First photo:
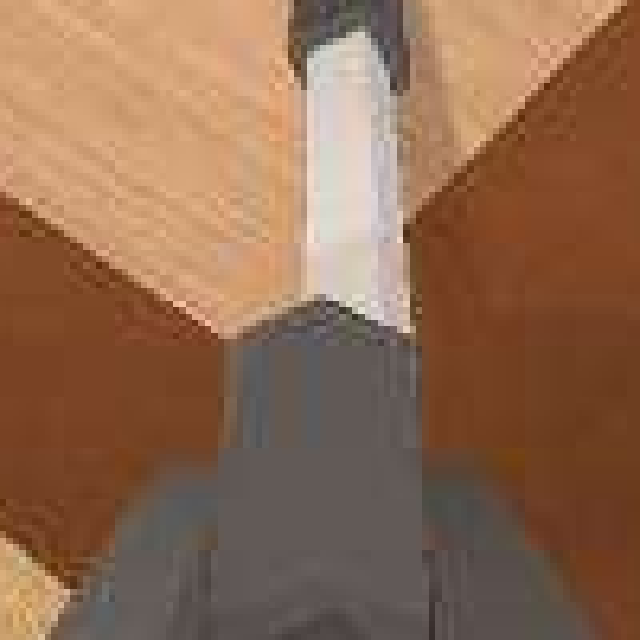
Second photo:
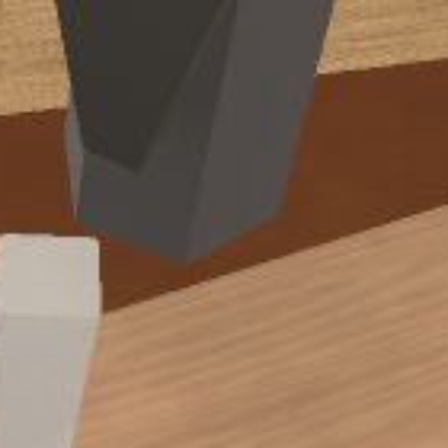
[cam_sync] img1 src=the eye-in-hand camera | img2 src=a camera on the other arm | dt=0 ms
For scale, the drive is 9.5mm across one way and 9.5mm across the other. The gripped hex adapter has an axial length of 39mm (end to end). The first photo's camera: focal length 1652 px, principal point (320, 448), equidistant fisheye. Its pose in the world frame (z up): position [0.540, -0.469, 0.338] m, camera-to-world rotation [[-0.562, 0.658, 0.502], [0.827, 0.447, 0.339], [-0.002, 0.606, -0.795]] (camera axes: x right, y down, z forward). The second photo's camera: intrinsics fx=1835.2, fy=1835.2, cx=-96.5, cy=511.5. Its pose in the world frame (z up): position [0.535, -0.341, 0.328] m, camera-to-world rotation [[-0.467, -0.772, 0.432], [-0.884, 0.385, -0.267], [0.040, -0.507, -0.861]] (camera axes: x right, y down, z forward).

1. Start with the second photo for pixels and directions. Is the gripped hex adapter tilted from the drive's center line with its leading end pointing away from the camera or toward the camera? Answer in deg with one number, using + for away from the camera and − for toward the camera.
-1
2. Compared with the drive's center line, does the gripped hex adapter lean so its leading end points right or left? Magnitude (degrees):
2° right
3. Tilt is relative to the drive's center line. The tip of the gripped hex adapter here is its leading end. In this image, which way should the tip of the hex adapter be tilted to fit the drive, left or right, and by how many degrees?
Left, 2 degrees
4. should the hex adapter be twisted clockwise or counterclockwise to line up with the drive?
clockwise
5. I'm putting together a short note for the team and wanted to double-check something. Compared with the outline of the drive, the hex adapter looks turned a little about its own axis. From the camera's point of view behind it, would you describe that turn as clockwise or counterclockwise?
Counterclockwise
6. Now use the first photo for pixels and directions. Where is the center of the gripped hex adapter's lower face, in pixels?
(321, 377)
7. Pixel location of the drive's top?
(359, 362)
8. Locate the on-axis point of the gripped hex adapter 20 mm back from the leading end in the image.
(320, 513)
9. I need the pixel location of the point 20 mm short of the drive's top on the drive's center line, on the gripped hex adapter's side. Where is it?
(363, 476)
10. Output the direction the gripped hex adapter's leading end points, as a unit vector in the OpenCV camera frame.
[0.01, -0.64, 0.77]
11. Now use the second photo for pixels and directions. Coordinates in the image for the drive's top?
(50, 274)
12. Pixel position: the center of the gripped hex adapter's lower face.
(169, 177)
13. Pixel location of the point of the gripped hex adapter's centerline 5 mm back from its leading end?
(176, 138)
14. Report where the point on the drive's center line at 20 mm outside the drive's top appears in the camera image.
(75, 131)
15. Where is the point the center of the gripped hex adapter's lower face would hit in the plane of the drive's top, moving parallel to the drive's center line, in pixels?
(144, 277)
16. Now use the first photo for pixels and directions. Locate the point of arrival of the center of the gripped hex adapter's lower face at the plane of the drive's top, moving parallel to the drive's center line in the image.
(321, 300)
